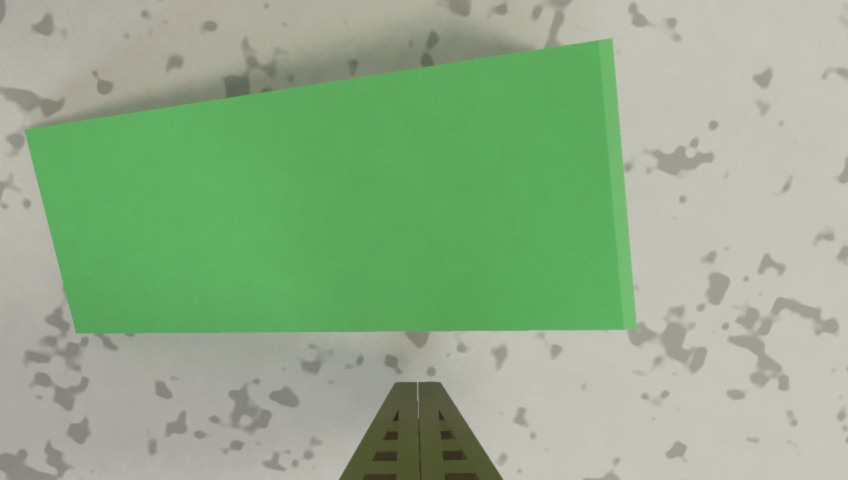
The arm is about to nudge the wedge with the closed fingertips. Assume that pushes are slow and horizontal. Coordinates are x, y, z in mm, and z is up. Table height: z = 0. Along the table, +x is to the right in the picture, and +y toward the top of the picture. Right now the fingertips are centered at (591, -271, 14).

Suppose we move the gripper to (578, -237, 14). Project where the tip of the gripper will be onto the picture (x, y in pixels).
(353, 255)

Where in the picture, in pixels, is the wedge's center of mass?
(379, 196)

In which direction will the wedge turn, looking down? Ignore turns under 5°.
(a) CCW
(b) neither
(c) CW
c
